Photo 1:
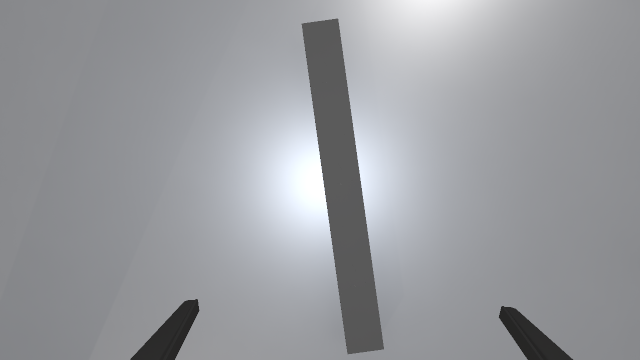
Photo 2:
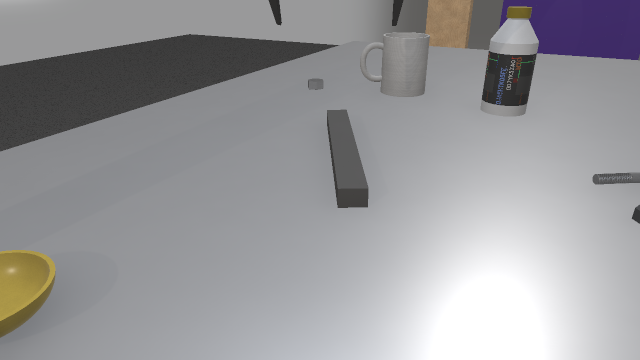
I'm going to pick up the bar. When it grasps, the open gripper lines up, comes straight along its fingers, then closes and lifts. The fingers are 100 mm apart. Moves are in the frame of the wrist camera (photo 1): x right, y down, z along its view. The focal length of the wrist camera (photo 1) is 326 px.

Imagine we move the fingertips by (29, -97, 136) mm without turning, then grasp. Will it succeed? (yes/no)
yes

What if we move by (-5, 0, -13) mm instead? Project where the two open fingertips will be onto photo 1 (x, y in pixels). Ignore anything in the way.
(162, 322) and (506, 330)

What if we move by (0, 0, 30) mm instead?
(224, 277) and (461, 283)

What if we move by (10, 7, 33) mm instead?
(250, 292) and (481, 297)

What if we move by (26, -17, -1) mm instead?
(277, 253) and (580, 260)

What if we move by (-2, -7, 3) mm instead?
(195, 282) and (488, 288)

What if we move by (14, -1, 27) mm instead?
(256, 276) and (497, 281)

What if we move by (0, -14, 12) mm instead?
(210, 253) and (481, 259)

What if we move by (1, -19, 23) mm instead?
(223, 235) and (471, 240)
